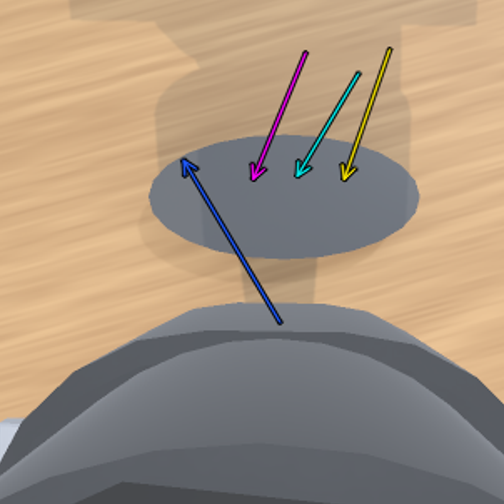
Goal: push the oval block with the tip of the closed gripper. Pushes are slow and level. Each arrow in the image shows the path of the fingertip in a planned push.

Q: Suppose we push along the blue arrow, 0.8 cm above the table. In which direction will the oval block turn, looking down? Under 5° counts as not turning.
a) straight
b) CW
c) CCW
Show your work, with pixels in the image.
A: The push goes from (280, 322) to (183, 160).
In the image, it goes mostly up.
The center of mass is at (284, 199).
The push's line passes left of the center of mass.
Pushing up, left of the center of mass, turns it clockwise.
Answer: b
